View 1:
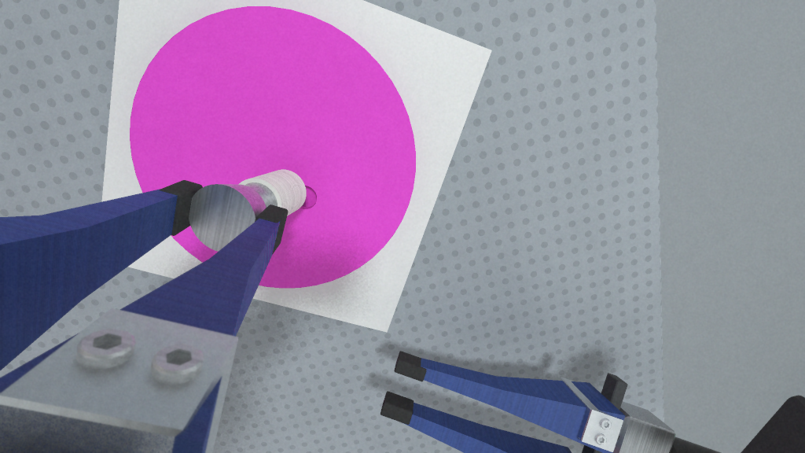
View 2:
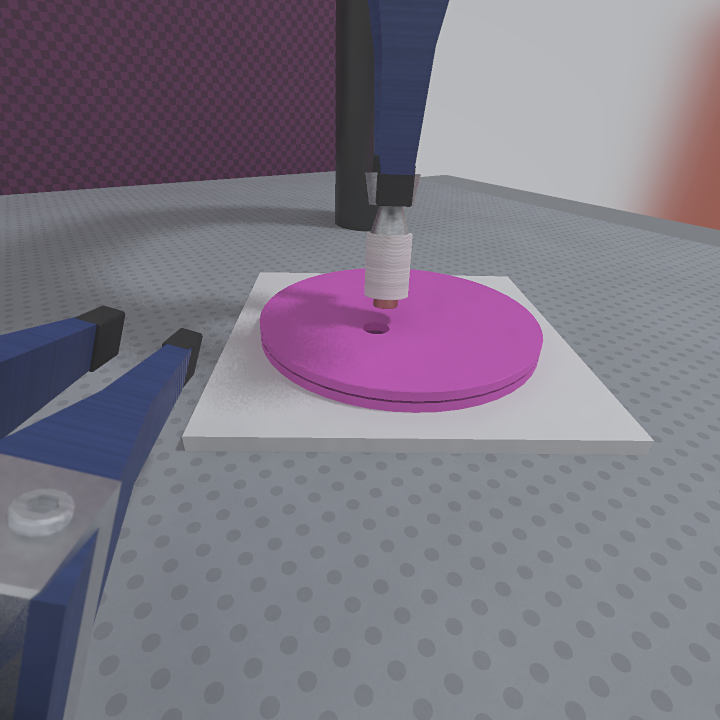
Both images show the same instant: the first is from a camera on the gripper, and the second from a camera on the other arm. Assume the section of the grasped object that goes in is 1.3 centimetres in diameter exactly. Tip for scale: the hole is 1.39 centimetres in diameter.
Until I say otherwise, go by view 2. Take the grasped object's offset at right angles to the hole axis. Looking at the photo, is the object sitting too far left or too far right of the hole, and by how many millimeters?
Too far right, 4.2 mm
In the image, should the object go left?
Yes
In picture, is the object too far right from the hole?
Yes
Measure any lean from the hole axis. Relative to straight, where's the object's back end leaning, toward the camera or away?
It's leaning away from the camera.
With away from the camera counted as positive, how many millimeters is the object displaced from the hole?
7.9 mm
